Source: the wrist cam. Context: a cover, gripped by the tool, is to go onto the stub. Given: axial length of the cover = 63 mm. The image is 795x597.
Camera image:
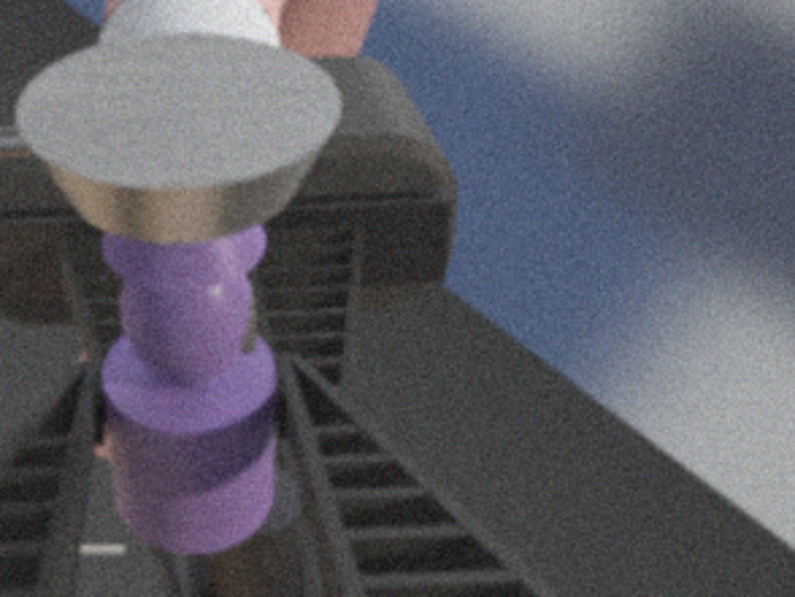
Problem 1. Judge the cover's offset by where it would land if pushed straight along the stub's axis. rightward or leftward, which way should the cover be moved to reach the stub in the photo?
rightward

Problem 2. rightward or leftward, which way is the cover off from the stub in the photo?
leftward

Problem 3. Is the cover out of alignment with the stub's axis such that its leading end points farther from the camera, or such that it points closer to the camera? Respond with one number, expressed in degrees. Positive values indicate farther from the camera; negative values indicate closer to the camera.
+1.3
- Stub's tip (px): (252, 496)
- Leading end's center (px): (193, 488)
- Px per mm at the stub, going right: 7.0
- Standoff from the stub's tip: 2 mm
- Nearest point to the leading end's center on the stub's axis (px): (252, 484)
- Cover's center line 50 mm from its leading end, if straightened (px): (181, 190)
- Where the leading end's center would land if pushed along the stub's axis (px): (193, 500)
